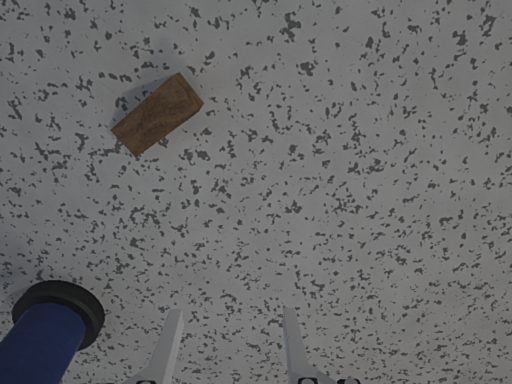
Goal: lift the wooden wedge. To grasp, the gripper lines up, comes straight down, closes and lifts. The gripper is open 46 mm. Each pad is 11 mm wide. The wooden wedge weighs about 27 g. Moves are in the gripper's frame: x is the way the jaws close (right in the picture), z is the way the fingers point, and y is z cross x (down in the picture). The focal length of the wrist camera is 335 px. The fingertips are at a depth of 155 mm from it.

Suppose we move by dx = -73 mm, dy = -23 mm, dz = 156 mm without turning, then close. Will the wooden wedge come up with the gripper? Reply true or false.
false

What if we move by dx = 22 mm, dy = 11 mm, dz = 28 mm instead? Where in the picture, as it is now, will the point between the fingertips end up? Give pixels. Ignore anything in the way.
(275, 292)

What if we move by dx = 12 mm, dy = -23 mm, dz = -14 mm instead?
(259, 299)

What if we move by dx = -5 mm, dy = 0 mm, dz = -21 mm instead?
(218, 357)

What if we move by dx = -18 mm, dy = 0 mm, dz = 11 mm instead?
(198, 300)
